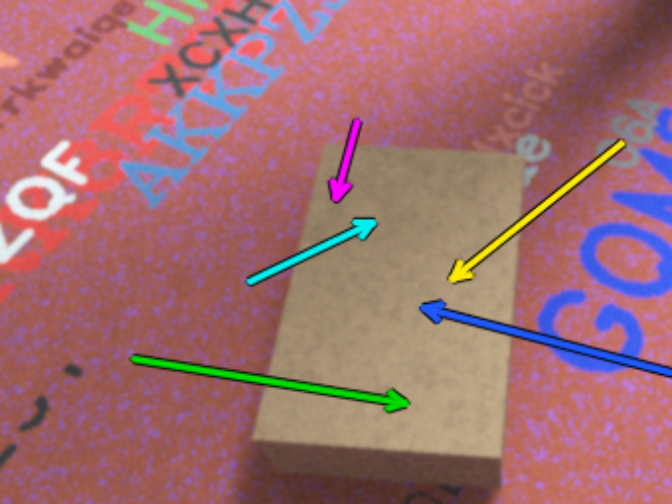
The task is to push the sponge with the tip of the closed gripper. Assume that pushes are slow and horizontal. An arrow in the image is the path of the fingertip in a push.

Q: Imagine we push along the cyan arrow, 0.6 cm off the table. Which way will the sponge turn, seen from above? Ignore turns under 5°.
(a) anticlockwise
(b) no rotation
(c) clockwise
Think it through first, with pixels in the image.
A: The push goes from (249, 281) to (372, 222).
In the image, it goes mostly right.
The center of mass is at (407, 305). Projected to the push's height, it's at (410, 316).
The push's line passes above the center of mass.
Pushing right, above the center of mass, turns it clockwise.
Answer: c
